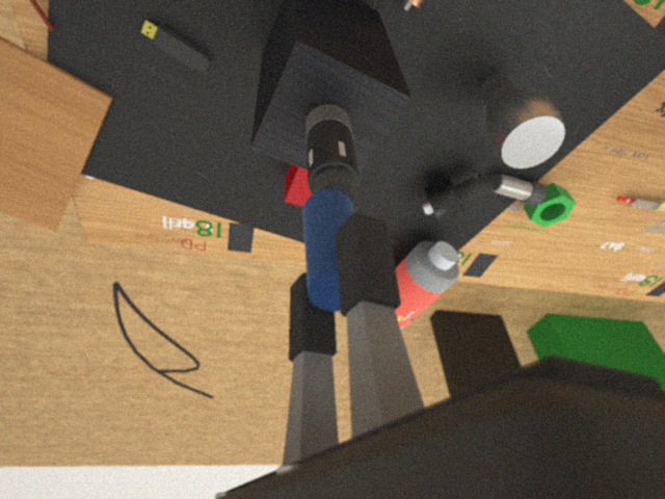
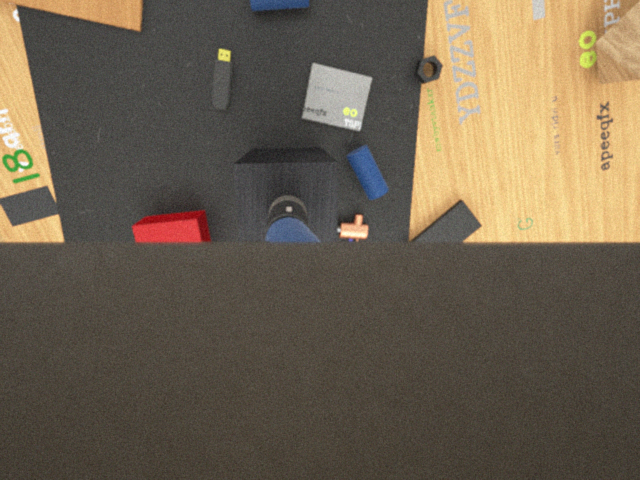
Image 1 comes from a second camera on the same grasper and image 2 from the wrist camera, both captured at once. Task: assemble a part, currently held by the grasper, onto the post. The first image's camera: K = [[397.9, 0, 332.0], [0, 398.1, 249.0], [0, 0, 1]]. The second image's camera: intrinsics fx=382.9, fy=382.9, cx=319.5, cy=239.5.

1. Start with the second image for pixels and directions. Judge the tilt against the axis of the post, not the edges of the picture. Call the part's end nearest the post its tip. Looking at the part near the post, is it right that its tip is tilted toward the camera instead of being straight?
No

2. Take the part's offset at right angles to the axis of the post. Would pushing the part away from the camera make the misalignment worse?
No

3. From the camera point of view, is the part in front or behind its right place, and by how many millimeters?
In front, 3.4 mm

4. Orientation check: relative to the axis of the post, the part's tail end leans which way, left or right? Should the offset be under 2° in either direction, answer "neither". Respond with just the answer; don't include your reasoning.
right
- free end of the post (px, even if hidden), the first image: (335, 207)
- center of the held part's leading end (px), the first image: (327, 210)
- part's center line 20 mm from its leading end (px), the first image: (333, 248)
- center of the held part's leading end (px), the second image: (288, 239)
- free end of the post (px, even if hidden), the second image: (287, 245)
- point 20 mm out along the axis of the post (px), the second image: (287, 264)
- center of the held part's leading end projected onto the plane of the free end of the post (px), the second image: (288, 236)
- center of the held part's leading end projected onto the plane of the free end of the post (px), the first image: (327, 203)

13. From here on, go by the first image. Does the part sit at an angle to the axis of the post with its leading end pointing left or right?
left

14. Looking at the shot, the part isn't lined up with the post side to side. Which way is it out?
Left

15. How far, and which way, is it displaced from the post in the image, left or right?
2.8 mm left
